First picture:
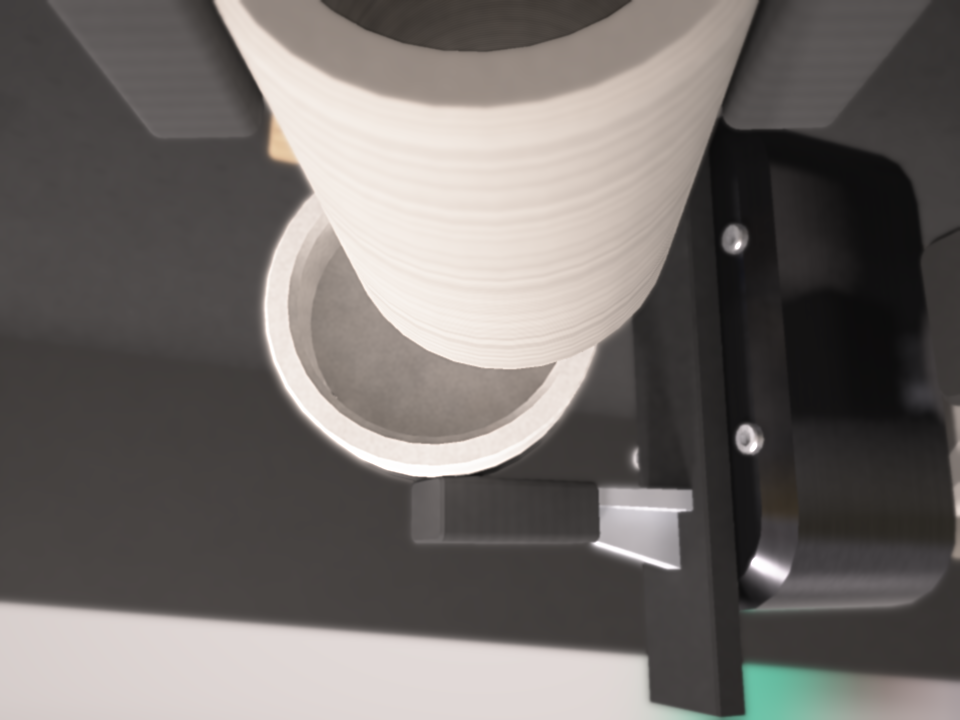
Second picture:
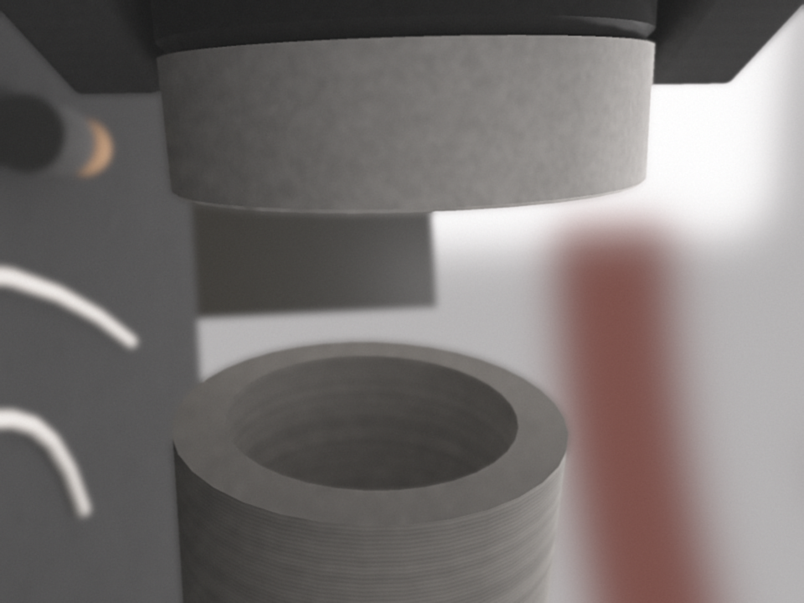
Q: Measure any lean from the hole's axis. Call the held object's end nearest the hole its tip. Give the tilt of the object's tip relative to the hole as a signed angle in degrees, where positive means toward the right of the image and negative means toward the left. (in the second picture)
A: +4°

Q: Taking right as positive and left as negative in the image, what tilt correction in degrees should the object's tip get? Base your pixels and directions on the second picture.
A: -4°

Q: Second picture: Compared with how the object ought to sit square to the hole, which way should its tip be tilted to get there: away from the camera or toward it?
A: Away from the camera

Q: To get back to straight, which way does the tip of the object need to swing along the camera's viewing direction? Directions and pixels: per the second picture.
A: Away from the camera

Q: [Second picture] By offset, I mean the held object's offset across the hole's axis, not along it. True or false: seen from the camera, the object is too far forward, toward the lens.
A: True

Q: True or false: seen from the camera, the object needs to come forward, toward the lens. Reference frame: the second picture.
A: False

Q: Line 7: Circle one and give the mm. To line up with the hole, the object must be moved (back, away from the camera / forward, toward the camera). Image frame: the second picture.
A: Back, away from the camera, 10 mm

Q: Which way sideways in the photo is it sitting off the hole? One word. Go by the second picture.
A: left
